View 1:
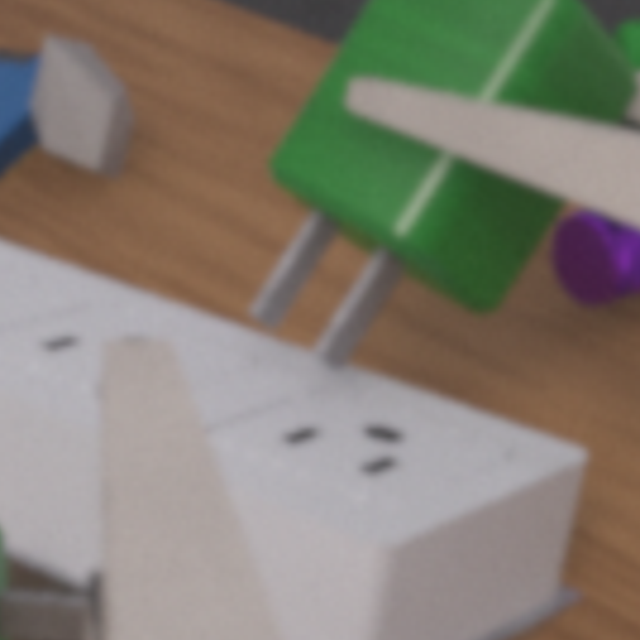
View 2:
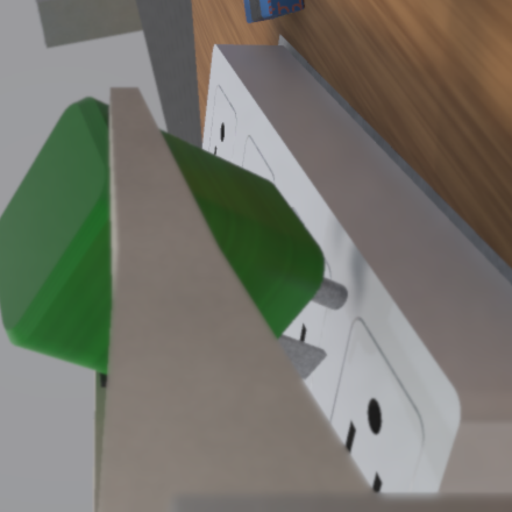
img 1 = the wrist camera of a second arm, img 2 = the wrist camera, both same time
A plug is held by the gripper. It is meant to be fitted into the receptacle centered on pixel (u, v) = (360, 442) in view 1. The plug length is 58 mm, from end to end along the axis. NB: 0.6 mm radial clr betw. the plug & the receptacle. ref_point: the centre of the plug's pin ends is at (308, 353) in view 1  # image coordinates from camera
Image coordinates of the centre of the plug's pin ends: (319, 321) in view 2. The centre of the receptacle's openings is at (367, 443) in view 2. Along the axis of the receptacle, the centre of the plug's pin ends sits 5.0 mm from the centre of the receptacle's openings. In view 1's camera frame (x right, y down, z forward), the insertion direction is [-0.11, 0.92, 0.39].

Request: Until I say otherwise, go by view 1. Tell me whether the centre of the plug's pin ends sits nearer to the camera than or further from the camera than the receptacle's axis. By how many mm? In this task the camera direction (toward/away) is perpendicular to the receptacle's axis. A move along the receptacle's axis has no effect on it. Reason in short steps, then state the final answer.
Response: View 1: tip at (308, 353), receptacle at (360, 442)
View 2: tip at (319, 321), receptacle at (367, 443)
Let g be the gap along the axis, d the offset away from view 1's camera, and s the offset to the right in view 1
s ≈ -9.4 mm
In view 1 it looks 11.4 mm out along the axis: 0.94 g + 0.34 d + 0.01 s = 11.4
In view 2 it looks -21.4 mm across the axis (down is positive): -0.98 d + 0.2 s = -21.4
Solving: g = 5.0 mm, d = 19.9 mm
Final answer: Further, 19.9 mm

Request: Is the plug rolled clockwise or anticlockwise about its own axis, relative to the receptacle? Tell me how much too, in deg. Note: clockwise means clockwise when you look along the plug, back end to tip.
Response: Clockwise, 4°

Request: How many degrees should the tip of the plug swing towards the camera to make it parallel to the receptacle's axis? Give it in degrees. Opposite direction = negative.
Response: -19

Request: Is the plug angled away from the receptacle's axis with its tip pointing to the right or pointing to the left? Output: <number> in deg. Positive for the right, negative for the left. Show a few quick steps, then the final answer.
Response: Tip at (308, 353)
50 mm back along its center line: (500, 54)
If it were straight, that would be at (367, 5)
The difference has a component of 141.6 px to the right
At about 7.26 px/mm, that's 141.6 / 7.26 = 19.5 mm
Its back end leans asin(19.5 / 50) = 23° that way, so its tip points to the left
Final answer: -23
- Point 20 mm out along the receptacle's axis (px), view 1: (386, 303)
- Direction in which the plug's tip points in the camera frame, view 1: [-0.53, 0.84, 0.12]
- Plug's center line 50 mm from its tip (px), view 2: (86, 231)
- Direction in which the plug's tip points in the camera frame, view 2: [0.85, 0.33, 0.41]
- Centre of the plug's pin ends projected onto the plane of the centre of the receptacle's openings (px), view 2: (346, 321)
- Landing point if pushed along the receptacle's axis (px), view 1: (302, 385)
